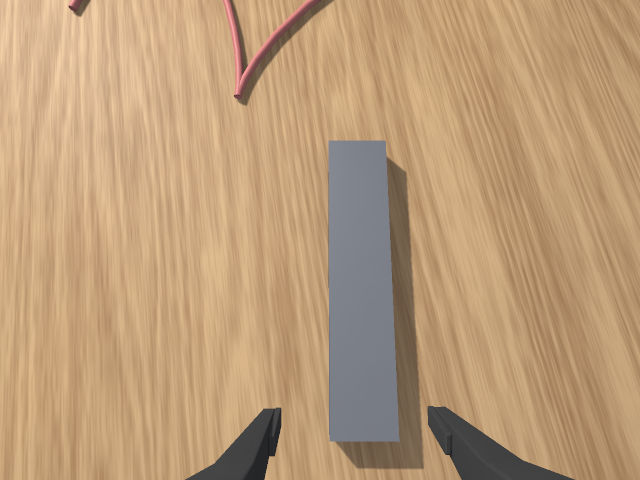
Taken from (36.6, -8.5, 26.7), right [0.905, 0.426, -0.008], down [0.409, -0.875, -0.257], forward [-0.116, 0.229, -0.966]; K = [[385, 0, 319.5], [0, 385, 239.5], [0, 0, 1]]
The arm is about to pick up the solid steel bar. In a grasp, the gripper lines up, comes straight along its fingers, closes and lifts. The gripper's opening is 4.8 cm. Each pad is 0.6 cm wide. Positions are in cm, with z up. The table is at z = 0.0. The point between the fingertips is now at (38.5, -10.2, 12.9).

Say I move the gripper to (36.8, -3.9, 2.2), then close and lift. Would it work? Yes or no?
No

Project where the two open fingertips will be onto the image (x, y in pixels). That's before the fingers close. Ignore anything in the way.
(318, 276) and (393, 275)

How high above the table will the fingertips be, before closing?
2.2 cm
